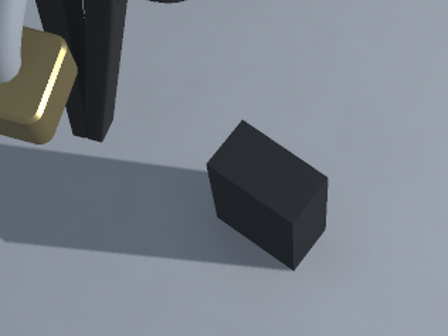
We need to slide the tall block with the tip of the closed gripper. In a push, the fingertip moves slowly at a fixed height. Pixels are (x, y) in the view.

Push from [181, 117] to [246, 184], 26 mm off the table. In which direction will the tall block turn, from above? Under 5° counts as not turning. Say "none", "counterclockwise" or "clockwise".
none
